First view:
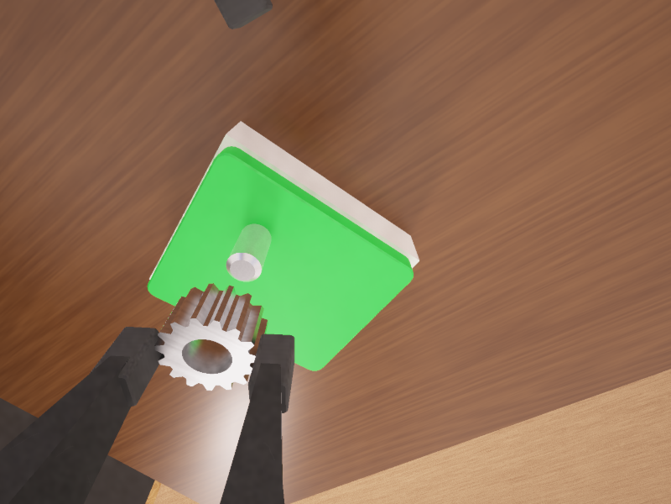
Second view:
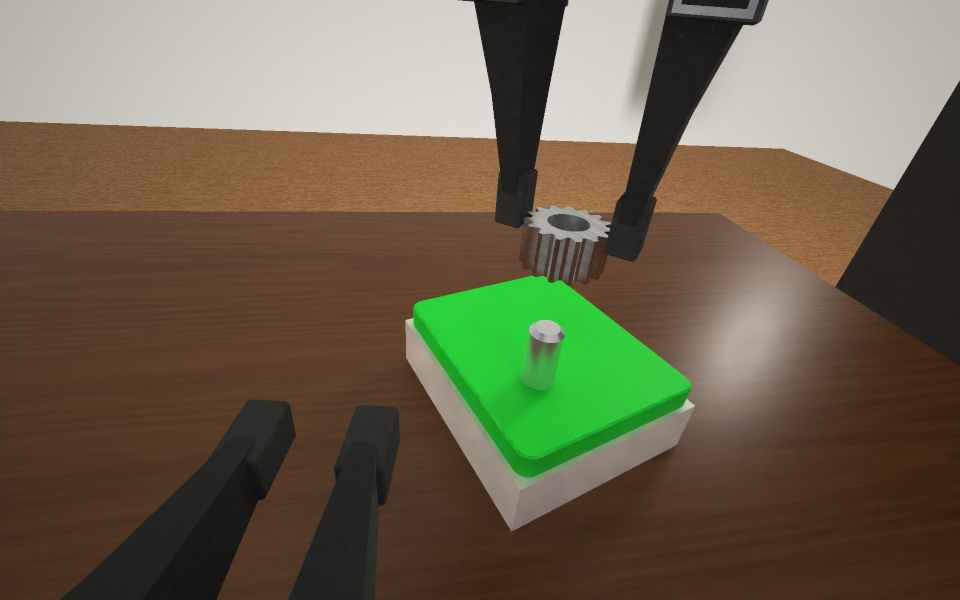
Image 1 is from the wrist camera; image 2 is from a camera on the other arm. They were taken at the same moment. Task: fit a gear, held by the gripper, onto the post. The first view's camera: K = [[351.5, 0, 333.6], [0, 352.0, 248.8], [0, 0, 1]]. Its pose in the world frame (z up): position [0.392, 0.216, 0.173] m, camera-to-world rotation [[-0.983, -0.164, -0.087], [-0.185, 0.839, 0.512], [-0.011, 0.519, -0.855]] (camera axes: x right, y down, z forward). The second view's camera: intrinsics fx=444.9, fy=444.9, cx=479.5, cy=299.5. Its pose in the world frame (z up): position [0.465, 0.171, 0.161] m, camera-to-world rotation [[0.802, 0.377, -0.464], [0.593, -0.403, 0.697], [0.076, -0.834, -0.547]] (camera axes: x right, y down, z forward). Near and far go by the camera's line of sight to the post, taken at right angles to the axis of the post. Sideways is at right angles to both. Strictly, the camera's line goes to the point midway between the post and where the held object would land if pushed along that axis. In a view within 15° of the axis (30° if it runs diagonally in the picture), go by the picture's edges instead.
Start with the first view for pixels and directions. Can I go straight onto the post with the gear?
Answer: Yes. It's lined up and straight, so guide it straight on.
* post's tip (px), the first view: (242, 270)
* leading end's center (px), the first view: (222, 320)
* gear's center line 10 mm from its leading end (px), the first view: (212, 344)
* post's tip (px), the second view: (547, 327)
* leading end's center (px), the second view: (560, 263)
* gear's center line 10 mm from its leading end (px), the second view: (566, 236)
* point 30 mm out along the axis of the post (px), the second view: (562, 255)
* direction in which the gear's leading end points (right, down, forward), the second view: [-0.08, 0.83, 0.55]
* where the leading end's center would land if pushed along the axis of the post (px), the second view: (547, 327)
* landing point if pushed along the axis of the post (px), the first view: (242, 270)
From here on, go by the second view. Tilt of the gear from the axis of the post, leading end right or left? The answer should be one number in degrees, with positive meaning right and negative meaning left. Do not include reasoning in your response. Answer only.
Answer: 0
